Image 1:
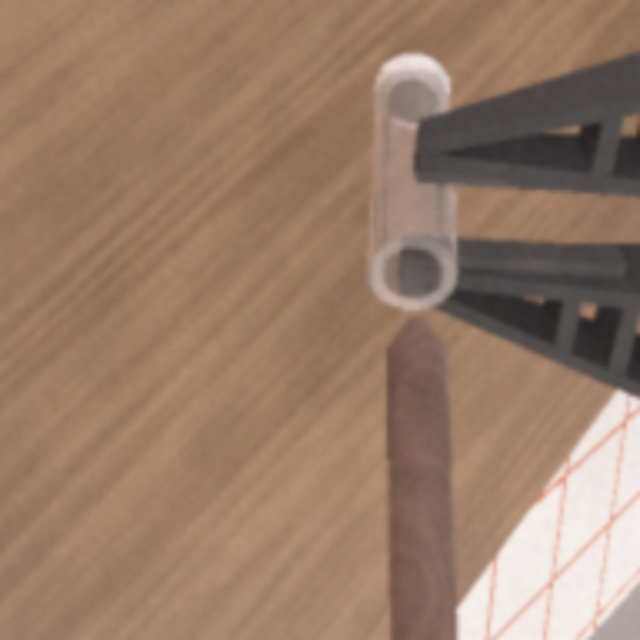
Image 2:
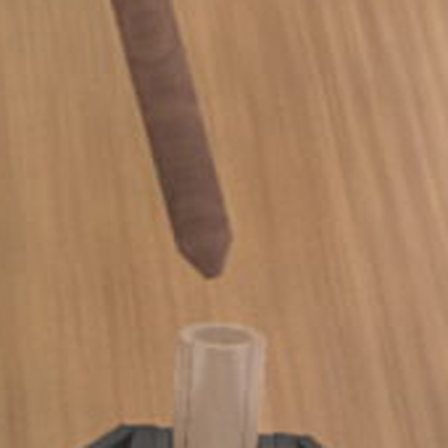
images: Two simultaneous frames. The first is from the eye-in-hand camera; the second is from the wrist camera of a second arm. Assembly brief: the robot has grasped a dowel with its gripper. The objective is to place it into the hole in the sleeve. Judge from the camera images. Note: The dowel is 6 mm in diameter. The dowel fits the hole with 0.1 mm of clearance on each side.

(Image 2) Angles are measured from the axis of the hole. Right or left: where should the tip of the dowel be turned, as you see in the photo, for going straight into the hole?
left
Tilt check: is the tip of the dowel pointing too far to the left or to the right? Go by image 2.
right
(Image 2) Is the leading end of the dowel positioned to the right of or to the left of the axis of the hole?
Left
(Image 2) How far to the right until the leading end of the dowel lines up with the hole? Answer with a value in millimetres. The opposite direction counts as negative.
1.3
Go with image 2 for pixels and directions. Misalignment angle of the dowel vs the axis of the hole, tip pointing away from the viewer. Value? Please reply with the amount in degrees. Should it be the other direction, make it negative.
3.2
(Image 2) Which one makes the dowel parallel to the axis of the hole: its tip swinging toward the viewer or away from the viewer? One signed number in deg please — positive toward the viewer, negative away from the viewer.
3.2
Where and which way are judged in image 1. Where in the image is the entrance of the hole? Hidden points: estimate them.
[412, 273]
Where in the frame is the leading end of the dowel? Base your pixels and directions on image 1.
[416, 322]
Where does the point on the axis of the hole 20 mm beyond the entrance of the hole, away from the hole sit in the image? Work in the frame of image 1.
[413, 398]
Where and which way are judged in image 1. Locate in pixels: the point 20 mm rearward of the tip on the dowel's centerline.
[420, 499]
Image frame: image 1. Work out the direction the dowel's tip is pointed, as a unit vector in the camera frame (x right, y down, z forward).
[-0.05, -0.83, 0.56]
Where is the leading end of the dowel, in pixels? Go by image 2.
[213, 275]
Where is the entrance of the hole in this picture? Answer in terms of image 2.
[222, 335]
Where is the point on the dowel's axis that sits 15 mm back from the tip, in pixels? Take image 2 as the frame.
[177, 137]
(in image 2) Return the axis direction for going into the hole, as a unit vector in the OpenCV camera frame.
[-0.07, 0.99, 0.09]
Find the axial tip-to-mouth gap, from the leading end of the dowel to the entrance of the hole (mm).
6.4
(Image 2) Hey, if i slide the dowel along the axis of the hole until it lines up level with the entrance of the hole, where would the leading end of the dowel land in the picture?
[209, 336]
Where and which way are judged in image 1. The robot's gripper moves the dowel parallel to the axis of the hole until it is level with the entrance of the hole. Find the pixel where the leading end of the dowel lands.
[415, 284]
